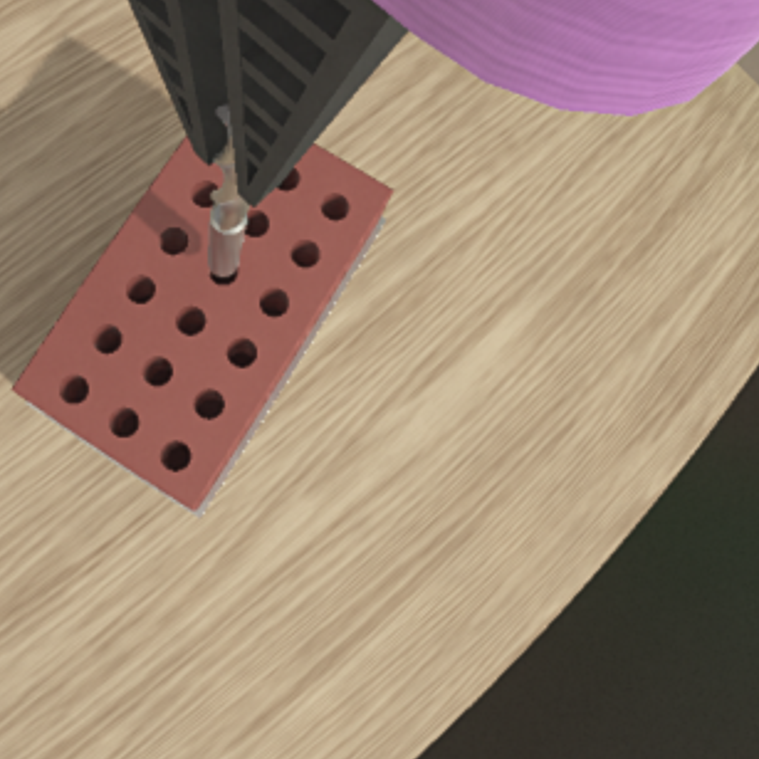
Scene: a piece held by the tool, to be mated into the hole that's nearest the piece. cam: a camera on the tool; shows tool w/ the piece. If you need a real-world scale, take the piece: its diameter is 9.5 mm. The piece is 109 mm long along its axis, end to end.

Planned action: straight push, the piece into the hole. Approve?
Not yet. Swing the piece's back end 2° left and 2° away from the camera, pivoting on its leading end. Then guide it straight in.
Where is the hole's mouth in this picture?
(223, 271)
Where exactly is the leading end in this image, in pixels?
(222, 262)
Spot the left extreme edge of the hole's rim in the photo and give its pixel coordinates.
(208, 272)
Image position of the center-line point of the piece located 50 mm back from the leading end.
(229, 214)
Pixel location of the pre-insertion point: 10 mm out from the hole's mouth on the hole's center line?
(222, 262)
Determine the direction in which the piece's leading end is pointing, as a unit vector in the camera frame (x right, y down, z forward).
[-0.05, 0.18, 0.98]
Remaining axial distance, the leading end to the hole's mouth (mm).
Can't tell exactly from this far: about 0 to 16 mm. A closer look would help.
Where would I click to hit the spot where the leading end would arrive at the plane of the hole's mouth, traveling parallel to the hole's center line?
(223, 271)
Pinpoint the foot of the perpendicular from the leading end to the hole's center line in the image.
(222, 262)
